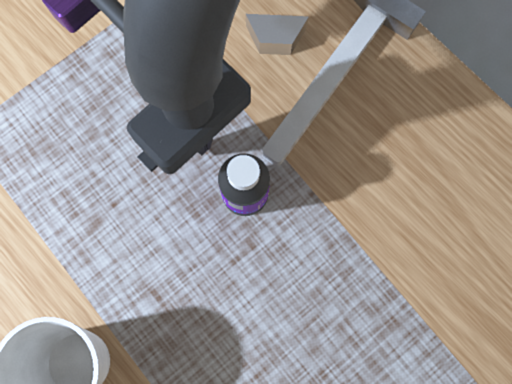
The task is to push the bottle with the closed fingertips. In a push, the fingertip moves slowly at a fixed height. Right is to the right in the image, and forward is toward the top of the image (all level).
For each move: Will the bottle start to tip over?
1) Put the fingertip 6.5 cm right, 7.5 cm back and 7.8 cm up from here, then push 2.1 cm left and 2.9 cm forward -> Yes
